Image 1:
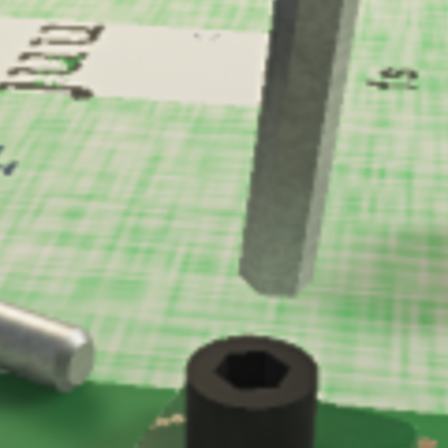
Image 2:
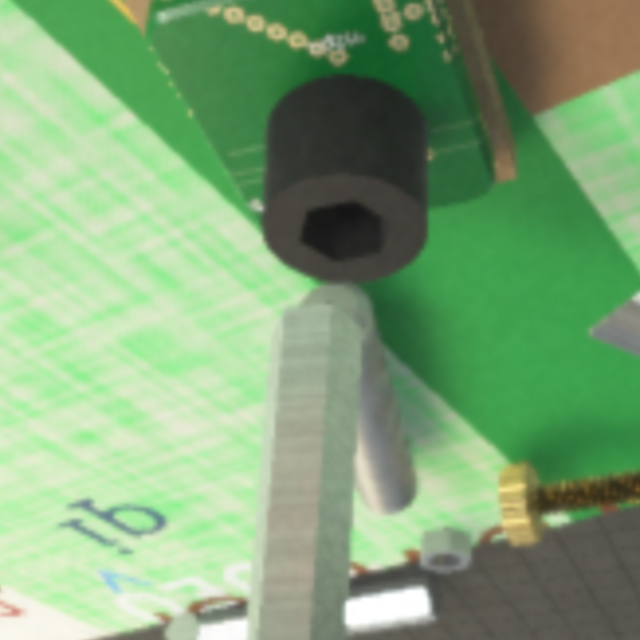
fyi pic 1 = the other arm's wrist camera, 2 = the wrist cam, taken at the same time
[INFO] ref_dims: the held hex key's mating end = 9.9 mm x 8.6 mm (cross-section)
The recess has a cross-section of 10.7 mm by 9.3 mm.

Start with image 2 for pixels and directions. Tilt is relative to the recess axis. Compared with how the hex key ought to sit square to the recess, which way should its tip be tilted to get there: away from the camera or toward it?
Toward it
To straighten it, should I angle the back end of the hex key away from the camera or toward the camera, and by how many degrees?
Away from the camera, 5 degrees
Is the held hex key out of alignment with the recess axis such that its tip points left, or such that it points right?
right
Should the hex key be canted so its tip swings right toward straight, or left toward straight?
Left
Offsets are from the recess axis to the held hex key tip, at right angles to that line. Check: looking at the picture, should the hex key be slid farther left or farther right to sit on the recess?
Farther right
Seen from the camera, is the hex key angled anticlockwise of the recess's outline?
No
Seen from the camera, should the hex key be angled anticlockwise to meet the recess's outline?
Yes
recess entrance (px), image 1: [252, 370]
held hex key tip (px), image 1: [274, 281]
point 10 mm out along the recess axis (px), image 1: [255, 306]
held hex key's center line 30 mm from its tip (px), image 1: [307, 65]
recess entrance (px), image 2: [344, 232]
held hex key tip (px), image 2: [317, 328]
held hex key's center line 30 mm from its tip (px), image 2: [299, 577]
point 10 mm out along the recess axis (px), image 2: [342, 310]
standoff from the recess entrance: 13.0 mm
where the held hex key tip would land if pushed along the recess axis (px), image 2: [320, 226]
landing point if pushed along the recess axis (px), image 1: [270, 364]
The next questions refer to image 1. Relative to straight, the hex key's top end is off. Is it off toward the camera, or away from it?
toward
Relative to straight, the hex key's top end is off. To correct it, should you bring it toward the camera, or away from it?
away
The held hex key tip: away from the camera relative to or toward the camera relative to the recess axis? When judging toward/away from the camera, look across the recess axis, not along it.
away
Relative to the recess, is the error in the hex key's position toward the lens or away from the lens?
Away from the lens
